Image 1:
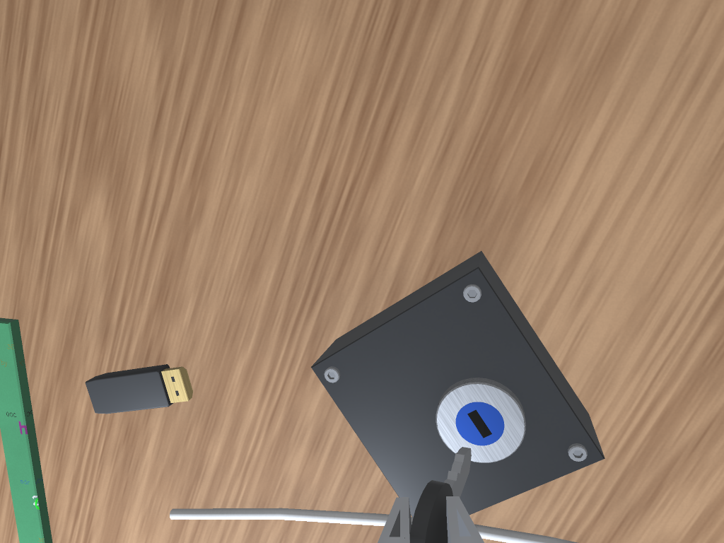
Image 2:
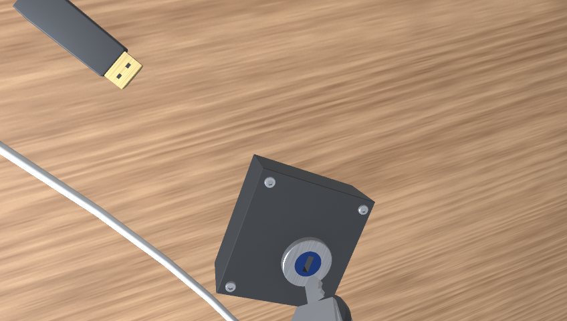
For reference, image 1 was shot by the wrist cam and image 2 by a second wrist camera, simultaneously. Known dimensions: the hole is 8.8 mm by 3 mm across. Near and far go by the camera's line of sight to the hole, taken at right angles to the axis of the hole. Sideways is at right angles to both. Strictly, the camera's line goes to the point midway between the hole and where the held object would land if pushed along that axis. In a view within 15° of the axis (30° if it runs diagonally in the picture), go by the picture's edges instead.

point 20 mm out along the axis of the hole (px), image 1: (477, 462)
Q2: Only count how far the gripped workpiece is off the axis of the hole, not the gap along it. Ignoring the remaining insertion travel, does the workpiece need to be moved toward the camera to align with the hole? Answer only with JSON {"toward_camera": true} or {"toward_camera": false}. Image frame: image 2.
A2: {"toward_camera": false}
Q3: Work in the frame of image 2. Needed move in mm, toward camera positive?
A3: -2.7 mm
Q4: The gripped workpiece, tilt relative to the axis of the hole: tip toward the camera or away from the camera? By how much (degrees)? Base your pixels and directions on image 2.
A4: away, 9°
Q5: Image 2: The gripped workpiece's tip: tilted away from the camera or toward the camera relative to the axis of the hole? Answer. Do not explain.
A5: away
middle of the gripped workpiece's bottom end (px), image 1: (466, 451)
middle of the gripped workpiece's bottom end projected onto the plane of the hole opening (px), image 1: (469, 425)
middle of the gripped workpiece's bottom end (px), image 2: (312, 278)
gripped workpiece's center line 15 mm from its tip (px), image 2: (317, 298)
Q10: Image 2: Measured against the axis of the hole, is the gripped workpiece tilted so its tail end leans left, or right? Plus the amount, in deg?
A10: left, 9°
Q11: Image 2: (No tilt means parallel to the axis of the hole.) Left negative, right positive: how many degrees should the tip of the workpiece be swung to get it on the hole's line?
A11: -9°
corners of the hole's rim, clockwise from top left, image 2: (308, 255), (313, 257), (307, 272), (302, 271)
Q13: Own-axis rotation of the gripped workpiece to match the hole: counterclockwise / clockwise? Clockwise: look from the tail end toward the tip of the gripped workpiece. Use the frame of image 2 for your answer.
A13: counterclockwise
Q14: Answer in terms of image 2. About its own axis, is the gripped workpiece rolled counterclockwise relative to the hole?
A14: no
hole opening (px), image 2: (308, 264)
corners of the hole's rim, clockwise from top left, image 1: (467, 413), (476, 409), (492, 433), (483, 438)
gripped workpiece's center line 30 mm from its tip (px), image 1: (433, 536)
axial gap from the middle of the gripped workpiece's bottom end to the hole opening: 13.9 mm
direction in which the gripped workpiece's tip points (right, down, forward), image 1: [0.42, -0.32, 0.85]
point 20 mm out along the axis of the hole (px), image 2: (322, 289)
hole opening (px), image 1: (479, 423)
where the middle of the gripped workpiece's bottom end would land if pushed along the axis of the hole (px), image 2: (303, 261)
